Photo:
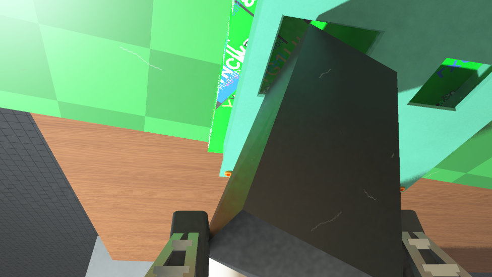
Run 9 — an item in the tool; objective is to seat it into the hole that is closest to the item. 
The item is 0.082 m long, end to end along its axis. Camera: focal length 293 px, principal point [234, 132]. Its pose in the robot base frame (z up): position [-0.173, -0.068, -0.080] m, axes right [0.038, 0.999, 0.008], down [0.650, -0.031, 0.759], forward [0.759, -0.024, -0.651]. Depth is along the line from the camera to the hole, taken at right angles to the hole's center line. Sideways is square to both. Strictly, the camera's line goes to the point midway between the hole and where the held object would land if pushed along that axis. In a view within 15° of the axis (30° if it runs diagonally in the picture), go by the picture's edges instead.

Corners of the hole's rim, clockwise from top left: [284, 16], [381, 33], [337, 105], [259, 95]

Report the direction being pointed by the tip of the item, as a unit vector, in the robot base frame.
[0.04, 0.34, -0.94]

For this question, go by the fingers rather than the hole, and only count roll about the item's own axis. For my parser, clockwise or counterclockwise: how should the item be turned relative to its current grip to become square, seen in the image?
counterclockwise
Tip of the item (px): [325, 81]

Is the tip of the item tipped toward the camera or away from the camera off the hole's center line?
Away

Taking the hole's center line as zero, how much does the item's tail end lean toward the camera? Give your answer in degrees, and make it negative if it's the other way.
10

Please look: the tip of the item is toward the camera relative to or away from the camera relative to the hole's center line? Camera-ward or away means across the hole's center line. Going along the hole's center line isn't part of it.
Away

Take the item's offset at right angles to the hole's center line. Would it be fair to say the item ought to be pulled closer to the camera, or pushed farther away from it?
pulled

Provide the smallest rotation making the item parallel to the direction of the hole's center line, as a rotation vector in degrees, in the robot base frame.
[-20, 2, 0]
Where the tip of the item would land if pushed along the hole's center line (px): [321, 69]
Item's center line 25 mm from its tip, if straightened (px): [339, 124]
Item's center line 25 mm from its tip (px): [316, 120]
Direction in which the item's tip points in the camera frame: [0.33, -0.70, 0.63]
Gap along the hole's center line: 0.008 m

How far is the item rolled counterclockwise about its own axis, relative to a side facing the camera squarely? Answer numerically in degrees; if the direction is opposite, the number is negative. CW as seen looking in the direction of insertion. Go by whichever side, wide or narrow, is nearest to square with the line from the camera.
-23
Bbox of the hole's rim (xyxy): [259, 16, 381, 105]

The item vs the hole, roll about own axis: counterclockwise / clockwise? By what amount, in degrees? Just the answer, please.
10° clockwise

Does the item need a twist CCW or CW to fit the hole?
It needs a 10° twist CCW.

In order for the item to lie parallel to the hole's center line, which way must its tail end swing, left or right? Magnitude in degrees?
17° right

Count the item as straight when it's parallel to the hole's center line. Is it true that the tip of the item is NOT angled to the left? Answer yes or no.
yes
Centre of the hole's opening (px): [314, 67]
